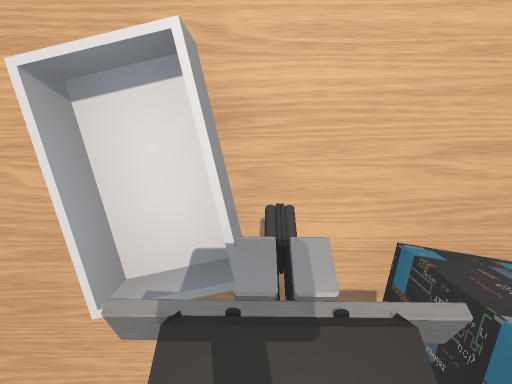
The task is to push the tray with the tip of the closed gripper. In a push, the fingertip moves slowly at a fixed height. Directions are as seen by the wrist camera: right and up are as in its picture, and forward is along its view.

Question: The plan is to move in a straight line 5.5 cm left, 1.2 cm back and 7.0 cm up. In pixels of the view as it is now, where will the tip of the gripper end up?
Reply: (147, 51)

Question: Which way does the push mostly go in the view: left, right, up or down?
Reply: up

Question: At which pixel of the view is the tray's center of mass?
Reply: (149, 173)

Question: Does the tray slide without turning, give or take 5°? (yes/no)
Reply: no

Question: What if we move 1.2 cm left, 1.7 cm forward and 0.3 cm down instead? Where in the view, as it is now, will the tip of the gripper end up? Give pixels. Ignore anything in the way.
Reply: (252, 221)

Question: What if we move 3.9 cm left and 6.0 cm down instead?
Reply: (190, 350)
